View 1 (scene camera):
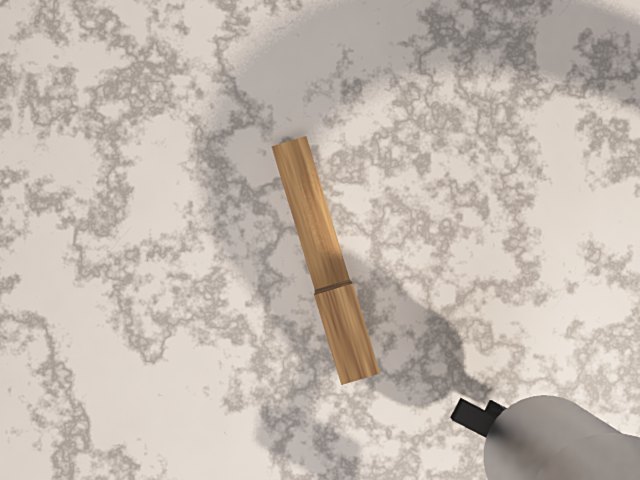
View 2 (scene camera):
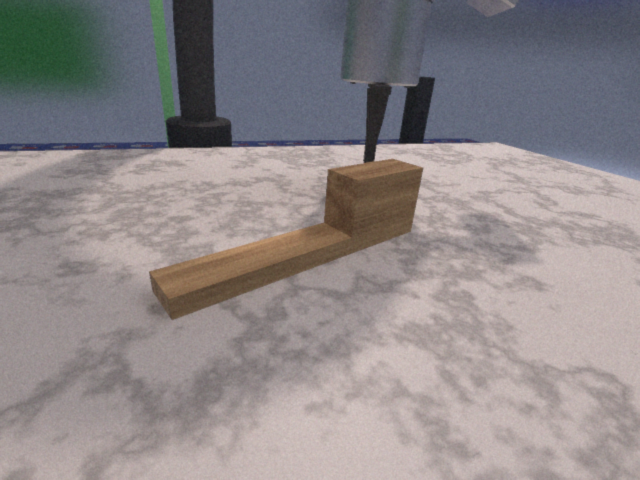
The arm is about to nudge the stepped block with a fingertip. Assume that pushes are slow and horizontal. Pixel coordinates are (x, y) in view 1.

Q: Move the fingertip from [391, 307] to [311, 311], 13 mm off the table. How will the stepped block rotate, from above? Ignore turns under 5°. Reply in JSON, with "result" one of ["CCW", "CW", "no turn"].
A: {"result": "CW"}
